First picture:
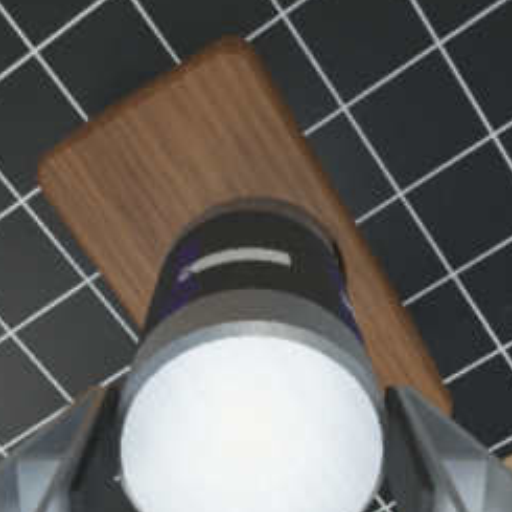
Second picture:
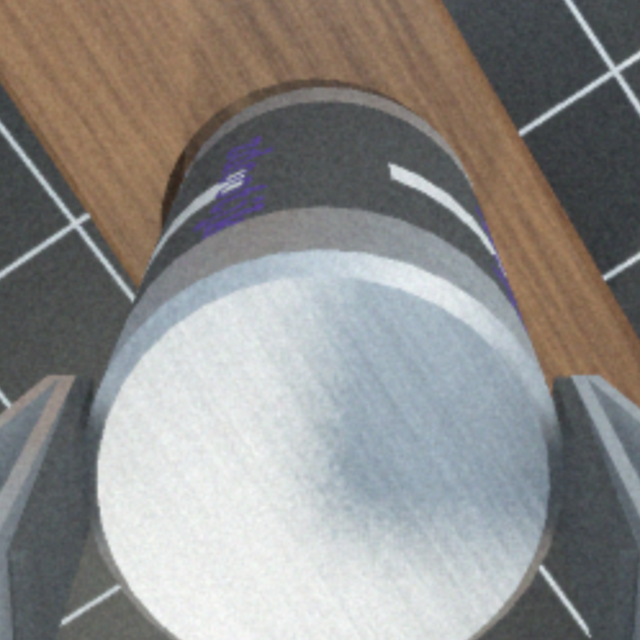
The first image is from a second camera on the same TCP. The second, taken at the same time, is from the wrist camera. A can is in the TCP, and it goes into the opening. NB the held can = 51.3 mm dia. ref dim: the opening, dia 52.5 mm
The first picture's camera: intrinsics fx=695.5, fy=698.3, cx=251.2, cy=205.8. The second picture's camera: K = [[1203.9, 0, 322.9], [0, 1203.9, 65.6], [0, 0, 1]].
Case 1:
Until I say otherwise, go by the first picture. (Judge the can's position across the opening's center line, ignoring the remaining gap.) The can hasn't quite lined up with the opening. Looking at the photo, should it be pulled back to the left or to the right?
It should be pulled back to the right.

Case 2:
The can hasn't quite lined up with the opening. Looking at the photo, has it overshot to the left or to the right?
It has overshot to the left.
